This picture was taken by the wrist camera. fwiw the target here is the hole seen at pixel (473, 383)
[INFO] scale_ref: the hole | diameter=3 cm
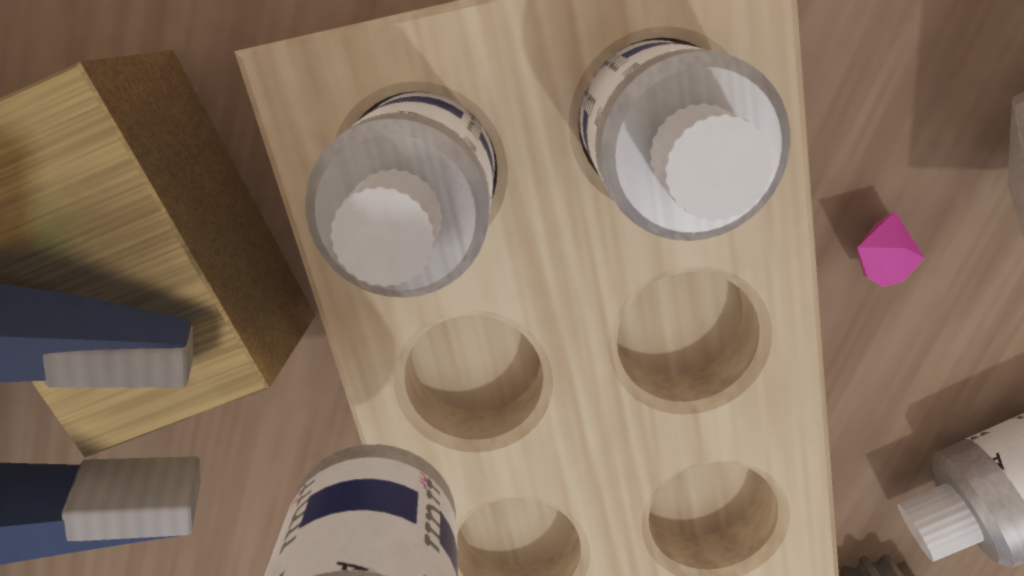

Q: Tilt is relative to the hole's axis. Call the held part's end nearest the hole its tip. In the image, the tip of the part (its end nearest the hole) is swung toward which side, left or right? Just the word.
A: left
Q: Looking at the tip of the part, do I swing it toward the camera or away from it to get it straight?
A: Toward
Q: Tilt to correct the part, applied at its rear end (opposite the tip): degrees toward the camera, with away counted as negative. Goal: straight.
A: -7°
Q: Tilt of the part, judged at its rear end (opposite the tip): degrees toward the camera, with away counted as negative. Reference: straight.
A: 7°
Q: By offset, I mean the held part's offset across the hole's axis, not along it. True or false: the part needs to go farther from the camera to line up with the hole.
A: False
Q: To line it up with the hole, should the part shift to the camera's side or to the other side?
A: the camera's side
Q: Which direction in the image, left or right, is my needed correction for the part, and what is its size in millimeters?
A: Right, 13.9 mm
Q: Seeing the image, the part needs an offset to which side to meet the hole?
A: The right
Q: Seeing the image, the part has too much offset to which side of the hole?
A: The left
